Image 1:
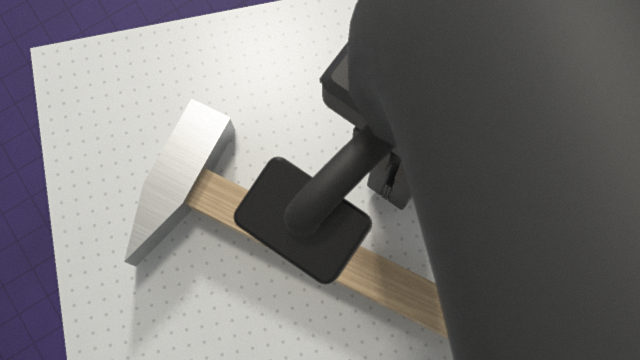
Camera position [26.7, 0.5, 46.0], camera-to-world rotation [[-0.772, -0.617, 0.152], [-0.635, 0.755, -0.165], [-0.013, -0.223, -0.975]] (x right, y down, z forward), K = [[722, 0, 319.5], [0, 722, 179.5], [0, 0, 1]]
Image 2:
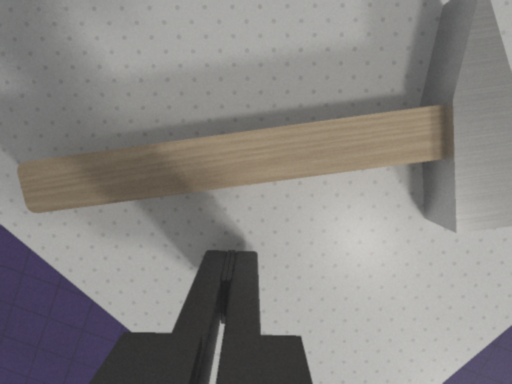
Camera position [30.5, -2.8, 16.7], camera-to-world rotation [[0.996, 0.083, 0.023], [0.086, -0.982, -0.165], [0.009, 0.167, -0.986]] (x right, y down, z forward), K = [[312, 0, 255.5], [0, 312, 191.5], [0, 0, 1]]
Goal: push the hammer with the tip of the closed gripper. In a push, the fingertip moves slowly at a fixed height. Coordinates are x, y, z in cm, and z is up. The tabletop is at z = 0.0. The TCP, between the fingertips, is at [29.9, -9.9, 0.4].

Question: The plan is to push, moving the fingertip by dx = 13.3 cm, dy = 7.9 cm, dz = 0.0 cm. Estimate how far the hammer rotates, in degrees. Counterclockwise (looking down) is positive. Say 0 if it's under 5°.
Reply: 31

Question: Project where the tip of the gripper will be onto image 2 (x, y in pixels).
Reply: [498, 145]

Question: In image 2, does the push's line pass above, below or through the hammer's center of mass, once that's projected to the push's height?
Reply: Below it
